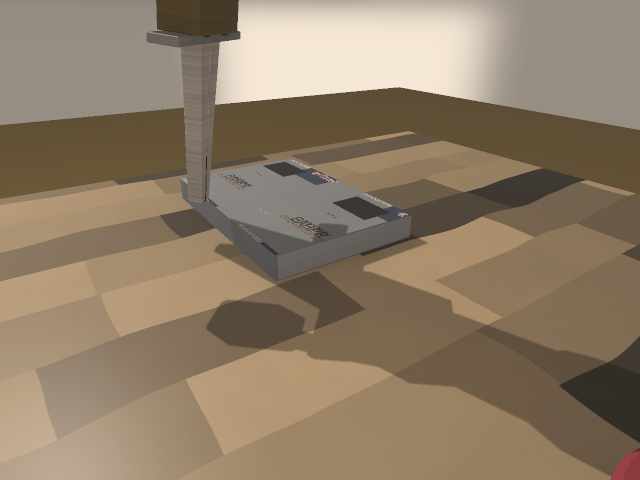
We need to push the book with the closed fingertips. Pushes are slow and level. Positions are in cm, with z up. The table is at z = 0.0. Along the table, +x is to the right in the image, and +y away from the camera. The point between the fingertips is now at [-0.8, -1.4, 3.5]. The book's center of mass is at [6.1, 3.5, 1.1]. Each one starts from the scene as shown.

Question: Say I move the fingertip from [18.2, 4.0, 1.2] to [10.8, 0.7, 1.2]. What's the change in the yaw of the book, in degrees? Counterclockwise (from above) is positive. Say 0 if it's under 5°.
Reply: -18

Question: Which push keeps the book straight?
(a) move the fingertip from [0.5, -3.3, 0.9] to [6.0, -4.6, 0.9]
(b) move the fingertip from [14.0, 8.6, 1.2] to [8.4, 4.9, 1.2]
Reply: (b)

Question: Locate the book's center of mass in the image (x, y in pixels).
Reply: [285, 205]

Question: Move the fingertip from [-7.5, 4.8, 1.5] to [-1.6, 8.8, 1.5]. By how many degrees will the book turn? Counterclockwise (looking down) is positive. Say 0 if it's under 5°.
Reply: -16

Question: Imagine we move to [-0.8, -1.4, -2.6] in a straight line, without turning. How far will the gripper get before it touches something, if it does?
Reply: About 3.4 cm

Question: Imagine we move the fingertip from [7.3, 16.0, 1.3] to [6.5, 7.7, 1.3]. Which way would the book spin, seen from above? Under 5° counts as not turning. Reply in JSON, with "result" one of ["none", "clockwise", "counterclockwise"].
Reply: {"result": "counterclockwise"}

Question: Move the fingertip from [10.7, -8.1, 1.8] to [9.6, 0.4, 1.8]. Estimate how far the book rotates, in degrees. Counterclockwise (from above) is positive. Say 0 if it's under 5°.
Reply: 11

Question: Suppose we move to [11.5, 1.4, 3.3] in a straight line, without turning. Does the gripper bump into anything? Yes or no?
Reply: No

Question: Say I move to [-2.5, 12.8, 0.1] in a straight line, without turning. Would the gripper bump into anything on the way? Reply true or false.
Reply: true

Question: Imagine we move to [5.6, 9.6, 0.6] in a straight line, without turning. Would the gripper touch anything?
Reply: Yes
